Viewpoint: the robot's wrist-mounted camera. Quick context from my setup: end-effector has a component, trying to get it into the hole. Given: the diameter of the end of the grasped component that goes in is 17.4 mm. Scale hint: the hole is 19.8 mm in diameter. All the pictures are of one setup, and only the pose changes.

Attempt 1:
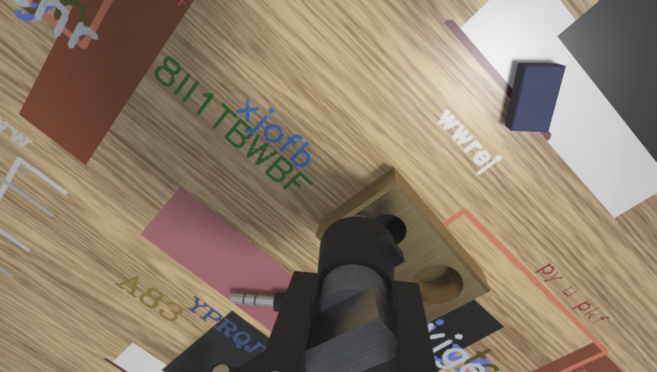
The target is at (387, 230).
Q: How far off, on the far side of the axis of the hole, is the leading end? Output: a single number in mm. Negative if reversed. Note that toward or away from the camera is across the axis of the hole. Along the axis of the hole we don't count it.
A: -2.0
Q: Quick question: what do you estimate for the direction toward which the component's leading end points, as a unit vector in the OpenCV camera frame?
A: [0.12, -0.44, 0.89]

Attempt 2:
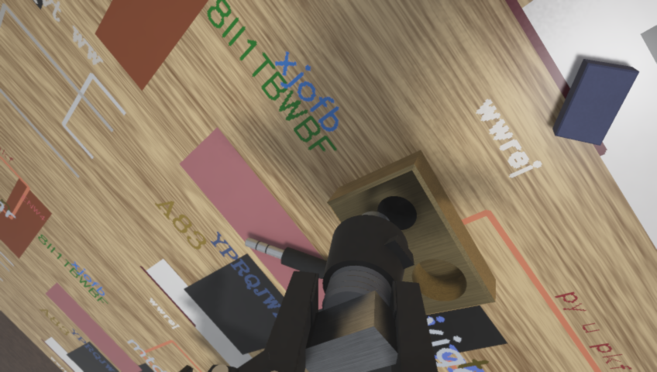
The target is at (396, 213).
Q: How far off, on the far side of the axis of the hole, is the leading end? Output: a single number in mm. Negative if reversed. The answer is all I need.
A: 9.3
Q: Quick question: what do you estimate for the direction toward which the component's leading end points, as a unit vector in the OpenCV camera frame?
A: [0.23, -0.49, 0.84]

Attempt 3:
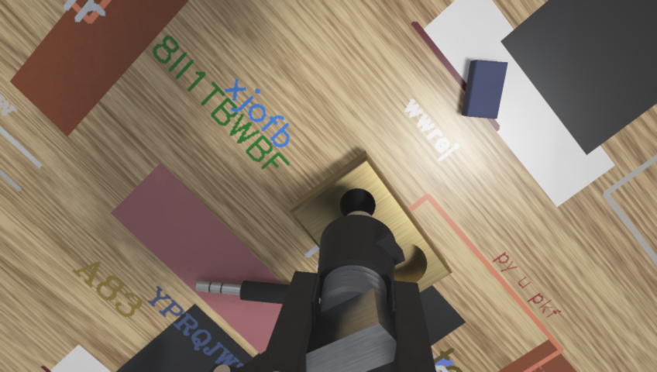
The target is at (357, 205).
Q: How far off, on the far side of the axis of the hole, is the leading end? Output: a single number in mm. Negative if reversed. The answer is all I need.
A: 4.7
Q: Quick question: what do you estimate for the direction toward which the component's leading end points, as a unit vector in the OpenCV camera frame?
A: [0.12, -0.48, 0.87]

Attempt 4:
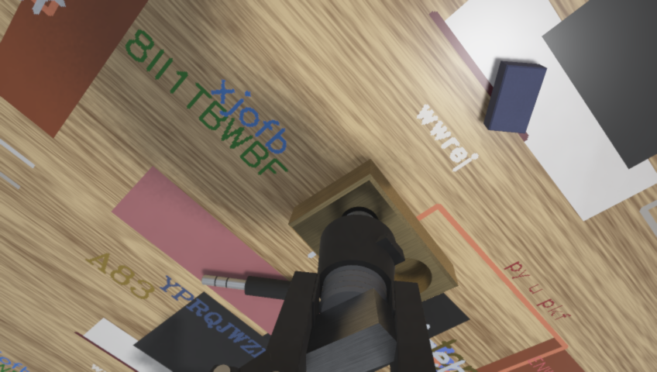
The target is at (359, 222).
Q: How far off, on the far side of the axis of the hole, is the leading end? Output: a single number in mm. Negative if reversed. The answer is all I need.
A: 0.0
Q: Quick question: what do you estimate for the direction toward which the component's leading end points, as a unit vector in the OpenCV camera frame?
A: [0.12, -0.48, 0.87]

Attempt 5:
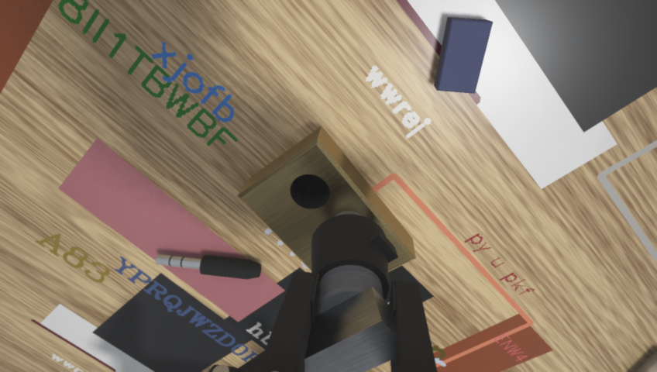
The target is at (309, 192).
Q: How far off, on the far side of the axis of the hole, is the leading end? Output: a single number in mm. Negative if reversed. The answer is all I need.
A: 14.4
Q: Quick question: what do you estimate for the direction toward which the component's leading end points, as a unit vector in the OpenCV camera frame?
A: [0.03, -0.48, 0.87]

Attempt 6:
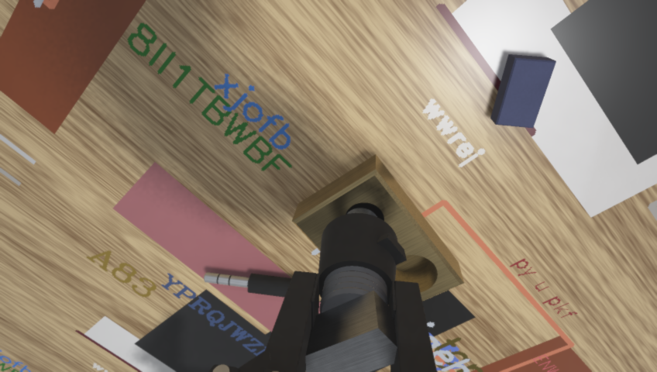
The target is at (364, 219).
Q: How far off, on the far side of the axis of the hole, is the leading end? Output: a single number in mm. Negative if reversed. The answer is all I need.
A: 0.8
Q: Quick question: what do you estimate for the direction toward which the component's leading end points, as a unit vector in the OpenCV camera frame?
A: [0.13, -0.52, 0.84]
